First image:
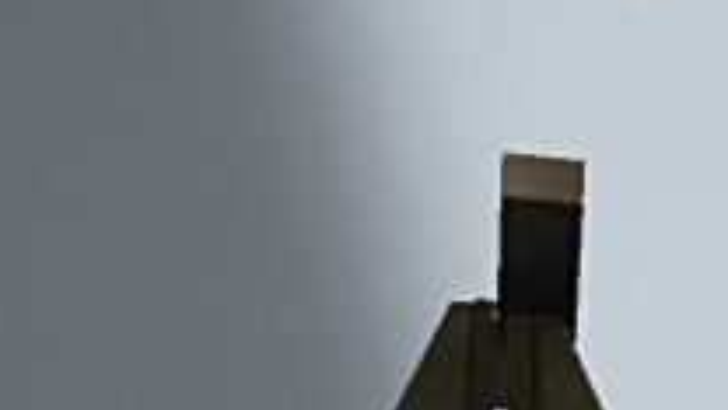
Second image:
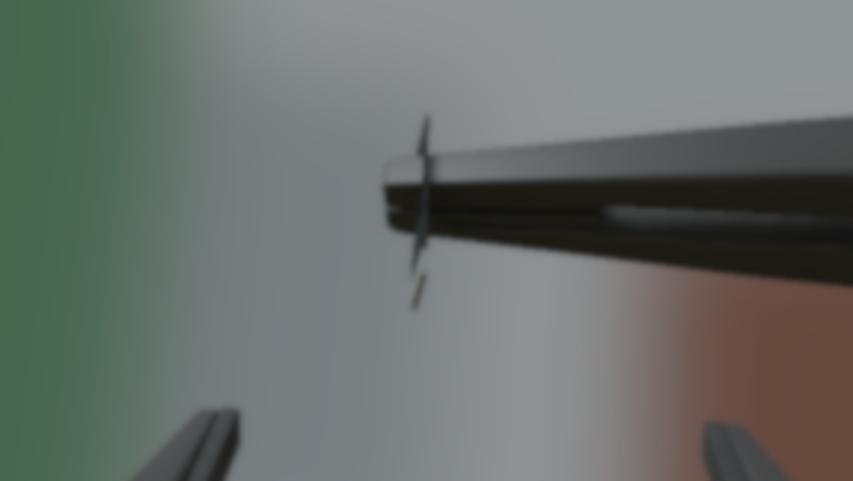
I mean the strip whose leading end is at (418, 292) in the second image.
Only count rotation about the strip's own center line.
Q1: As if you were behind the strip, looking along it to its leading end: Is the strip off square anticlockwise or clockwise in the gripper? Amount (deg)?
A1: anticlockwise, 12 degrees
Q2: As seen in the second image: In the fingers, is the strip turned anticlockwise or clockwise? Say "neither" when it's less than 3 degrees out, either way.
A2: clockwise
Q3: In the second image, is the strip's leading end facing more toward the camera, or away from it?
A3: toward
